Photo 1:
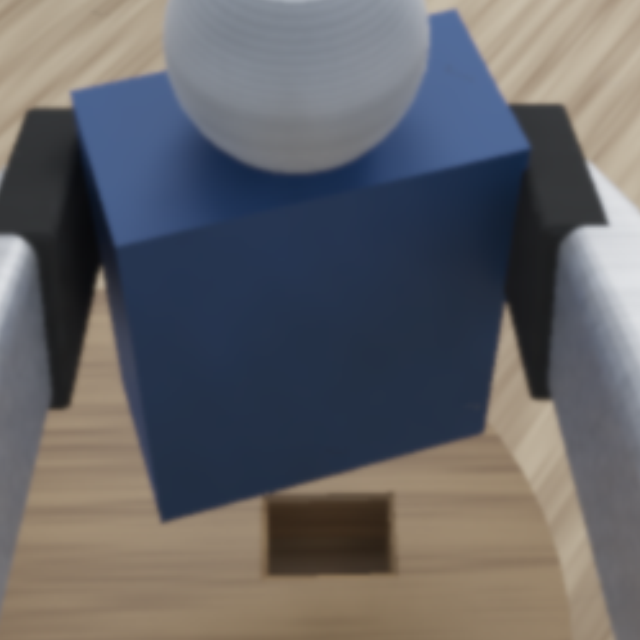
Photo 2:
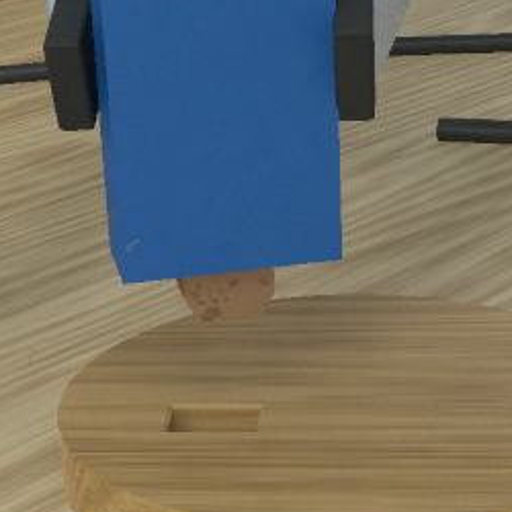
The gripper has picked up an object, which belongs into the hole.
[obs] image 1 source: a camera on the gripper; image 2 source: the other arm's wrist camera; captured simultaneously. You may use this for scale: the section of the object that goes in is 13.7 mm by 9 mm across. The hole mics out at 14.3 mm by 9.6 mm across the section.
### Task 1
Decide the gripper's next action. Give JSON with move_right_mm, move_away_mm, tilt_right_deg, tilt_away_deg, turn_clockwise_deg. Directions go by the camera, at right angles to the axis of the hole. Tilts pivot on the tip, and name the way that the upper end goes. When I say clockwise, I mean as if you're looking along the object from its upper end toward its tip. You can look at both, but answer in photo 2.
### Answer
{"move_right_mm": -2.9, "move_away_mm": 0.1, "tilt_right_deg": 0, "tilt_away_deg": 0, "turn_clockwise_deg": 16}
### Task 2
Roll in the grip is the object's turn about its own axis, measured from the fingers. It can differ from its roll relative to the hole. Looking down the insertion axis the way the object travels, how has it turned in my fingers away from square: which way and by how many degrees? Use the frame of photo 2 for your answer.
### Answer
Counterclockwise, 16 degrees
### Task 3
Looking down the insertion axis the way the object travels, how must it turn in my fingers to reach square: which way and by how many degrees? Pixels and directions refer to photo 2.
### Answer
Clockwise, 16 degrees
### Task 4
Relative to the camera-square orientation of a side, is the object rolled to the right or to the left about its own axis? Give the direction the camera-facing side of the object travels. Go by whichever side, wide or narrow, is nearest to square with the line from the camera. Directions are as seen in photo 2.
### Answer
Right
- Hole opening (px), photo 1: (329, 535)
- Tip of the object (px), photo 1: (302, 458)
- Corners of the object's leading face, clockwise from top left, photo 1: (251, 445), (336, 422), (354, 470), (267, 494)
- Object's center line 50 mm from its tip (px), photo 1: (298, 136)
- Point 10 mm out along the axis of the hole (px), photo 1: (329, 491)
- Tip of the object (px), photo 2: (226, 313)
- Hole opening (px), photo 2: (213, 417)
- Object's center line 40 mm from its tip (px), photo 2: (212, 58)
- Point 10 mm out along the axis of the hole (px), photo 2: (210, 359)
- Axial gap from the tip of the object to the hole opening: 17.7 mm
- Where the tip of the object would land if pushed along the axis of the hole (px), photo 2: (232, 416)
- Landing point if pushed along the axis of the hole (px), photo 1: (303, 537)
